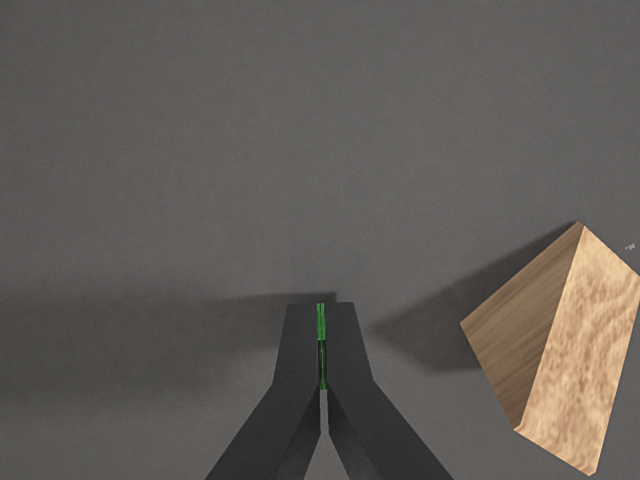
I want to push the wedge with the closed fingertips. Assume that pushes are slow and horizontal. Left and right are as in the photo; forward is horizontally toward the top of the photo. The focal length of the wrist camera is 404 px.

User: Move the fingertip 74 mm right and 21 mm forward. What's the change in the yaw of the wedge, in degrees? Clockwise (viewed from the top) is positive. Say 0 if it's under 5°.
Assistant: 20
